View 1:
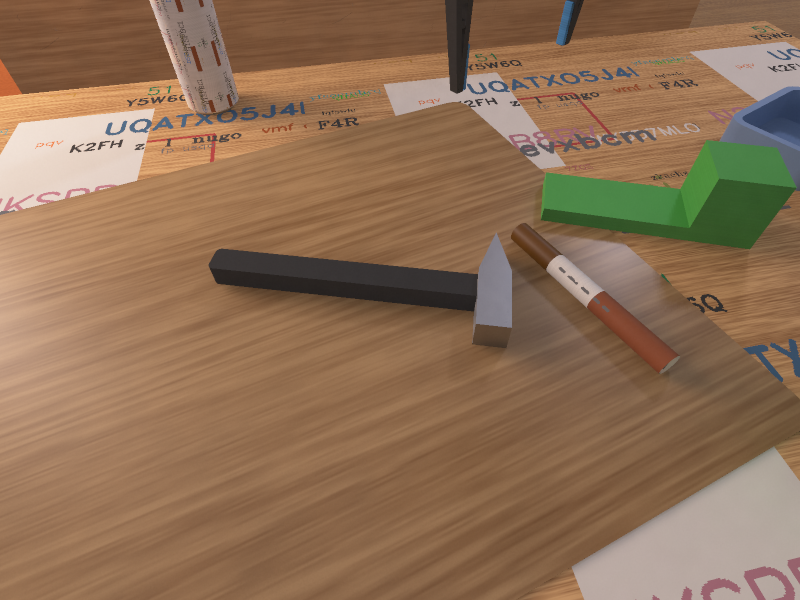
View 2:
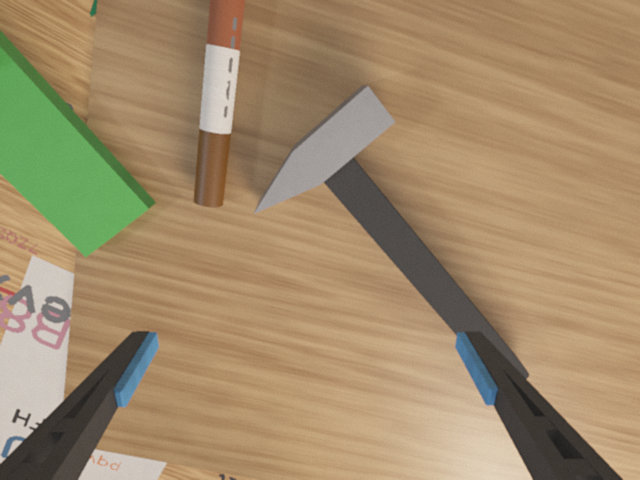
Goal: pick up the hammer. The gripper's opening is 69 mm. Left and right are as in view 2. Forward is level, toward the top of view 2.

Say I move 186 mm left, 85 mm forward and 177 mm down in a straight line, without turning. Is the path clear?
No.
